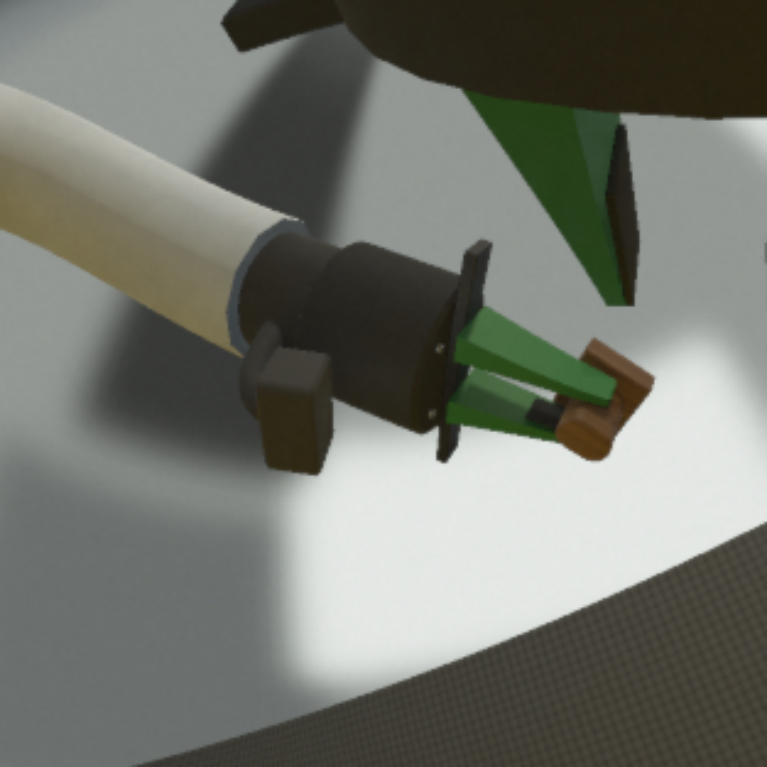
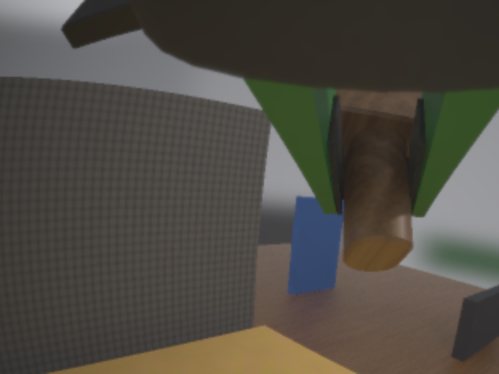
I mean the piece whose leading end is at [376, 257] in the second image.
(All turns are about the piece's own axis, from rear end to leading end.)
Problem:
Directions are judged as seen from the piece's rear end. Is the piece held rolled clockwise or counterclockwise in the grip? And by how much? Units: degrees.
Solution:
counterclockwise, 14.9°

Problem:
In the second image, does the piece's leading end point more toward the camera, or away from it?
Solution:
toward

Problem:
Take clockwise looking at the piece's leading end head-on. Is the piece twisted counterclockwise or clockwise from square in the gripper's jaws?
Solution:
clockwise

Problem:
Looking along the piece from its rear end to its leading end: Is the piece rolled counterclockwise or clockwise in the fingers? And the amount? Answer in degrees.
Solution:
counterclockwise, 14.9°

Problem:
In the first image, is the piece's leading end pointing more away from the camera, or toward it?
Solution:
toward
